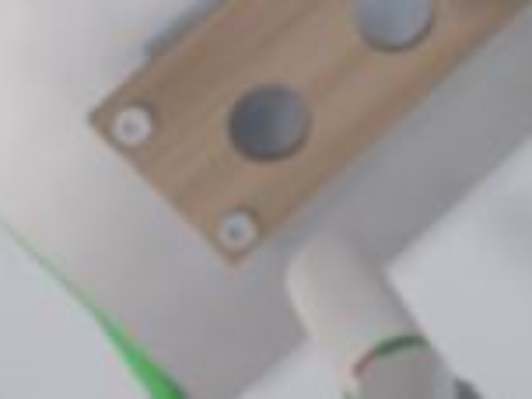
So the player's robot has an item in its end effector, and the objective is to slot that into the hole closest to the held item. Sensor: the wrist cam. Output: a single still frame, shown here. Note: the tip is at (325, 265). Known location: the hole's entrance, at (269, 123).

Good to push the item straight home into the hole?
No. Tilt the item's rear end 12° left and 13° to the near side, pivoting on its tip. Shift the item 4.0 mm left. Then slide it straight in.
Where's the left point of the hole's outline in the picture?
(228, 133)
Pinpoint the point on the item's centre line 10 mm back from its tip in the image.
(354, 314)
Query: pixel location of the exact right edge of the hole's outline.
(310, 113)
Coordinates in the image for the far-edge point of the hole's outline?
(277, 162)
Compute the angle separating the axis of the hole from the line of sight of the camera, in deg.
21
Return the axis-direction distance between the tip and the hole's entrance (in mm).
54.5
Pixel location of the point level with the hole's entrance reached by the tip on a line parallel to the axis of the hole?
(291, 116)
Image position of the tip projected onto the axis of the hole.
(296, 276)
